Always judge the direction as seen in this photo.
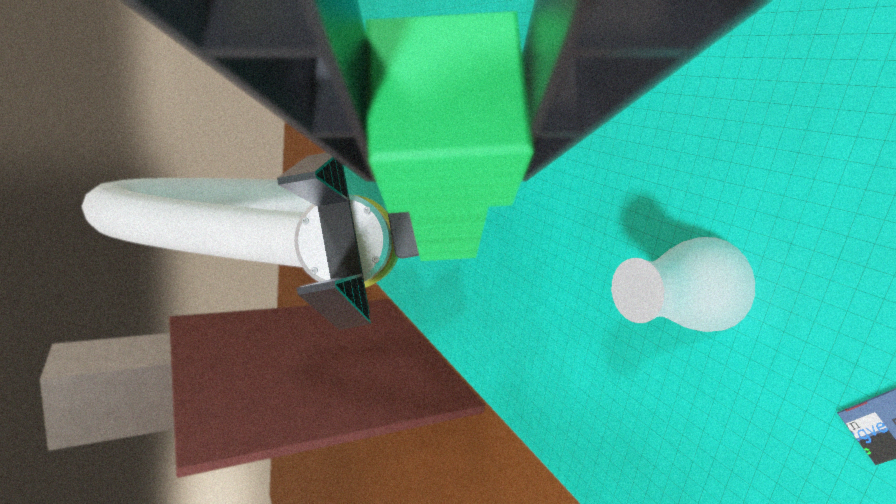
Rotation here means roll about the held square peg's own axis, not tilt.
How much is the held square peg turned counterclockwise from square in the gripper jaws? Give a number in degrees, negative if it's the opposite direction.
3.6
